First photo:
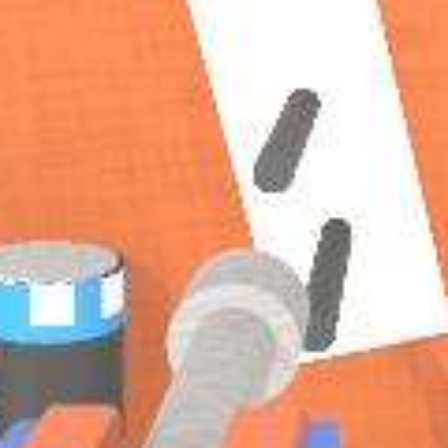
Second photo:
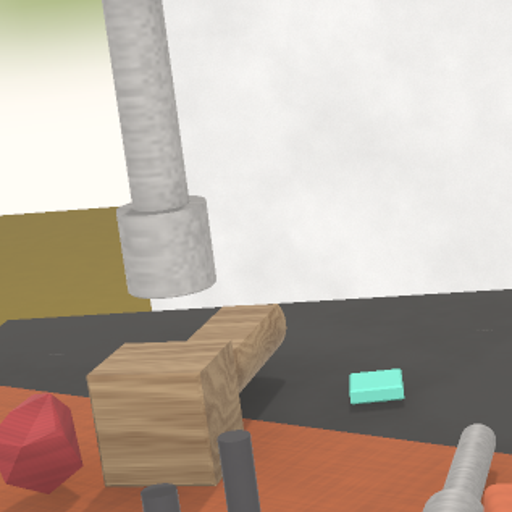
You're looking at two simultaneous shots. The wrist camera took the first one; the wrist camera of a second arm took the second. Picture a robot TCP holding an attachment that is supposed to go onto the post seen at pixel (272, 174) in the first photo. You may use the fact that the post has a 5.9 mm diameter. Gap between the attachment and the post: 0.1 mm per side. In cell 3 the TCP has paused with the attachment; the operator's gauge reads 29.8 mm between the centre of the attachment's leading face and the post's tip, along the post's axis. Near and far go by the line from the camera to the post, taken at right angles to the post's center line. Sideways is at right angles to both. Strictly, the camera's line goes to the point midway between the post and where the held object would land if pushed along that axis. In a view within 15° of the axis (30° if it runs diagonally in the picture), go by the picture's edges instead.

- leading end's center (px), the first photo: (248, 305)
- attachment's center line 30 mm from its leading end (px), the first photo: (214, 404)
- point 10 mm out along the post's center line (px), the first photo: (264, 191)
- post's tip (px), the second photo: (233, 436)
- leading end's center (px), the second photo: (172, 286)
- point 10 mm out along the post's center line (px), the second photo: (226, 382)
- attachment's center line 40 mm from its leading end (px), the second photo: (137, 42)
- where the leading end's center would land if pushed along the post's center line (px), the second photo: (197, 453)
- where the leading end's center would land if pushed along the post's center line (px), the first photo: (273, 237)
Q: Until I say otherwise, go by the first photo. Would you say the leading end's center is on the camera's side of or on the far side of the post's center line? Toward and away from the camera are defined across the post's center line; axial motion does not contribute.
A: far side
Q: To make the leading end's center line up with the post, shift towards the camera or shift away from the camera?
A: towards
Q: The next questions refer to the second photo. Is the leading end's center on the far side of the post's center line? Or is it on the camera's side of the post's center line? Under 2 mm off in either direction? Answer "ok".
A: camera's side
